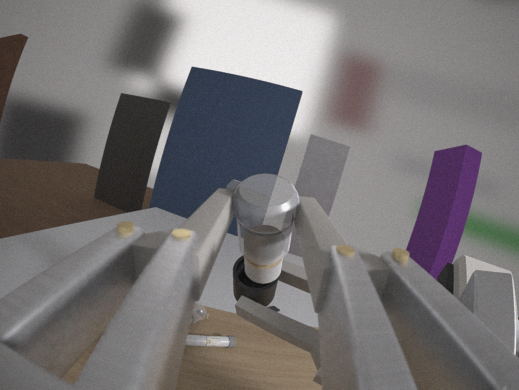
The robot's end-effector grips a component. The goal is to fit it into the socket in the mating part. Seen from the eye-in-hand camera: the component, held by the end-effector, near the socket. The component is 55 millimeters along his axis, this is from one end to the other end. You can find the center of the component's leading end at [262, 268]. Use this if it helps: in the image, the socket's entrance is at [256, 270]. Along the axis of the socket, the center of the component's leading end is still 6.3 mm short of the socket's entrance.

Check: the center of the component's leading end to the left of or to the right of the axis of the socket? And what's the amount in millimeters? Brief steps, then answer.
Tip at [262, 268], socket at [256, 270]
Gap along the axis ≈ 6.3 mm
Pushed straight in, it lands at [262, 275]
Its miss has a component of 6.4 px to the right
Scale that way ≈ 1.76 px/mm
Offset = 6.4 / 1.76 = 3.6 mm
So: Right, 3.6 mm
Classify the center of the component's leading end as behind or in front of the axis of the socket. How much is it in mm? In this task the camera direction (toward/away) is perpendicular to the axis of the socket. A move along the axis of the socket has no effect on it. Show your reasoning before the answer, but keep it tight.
Tip at [262, 268], socket at [256, 270]
Gap along the axis ≈ 6.3 mm
Pushed straight in, it lands at [262, 275]
Its miss has a component of 3.4 px toward the viewer
Scale that way ≈ 1.47 px/mm
Offset = 3.4 / 1.47 = 2.3 mm
So: In front, 2.3 mm
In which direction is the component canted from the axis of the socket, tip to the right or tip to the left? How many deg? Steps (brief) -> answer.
Tip at [262, 268]
50 mm back along its center line: [266, 198]
If it were straight, that would be at [271, 200]
The difference has a component of 5.7 px to the left
At about 2.43 px/mm, that's 5.7 / 2.43 = 2.3 mm
Its rear end leans asin(2.3 / 50) = 3° that way, so its tip points to the right
So: Right, 3°
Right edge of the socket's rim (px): [275, 273]
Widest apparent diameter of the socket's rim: 40 px
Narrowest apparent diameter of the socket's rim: 33 px
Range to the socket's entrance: 15.3 cm
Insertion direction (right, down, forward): [-0.07, 0.75, 0.65]
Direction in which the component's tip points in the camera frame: [-0.02, 0.78, 0.63]
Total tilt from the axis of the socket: 3°
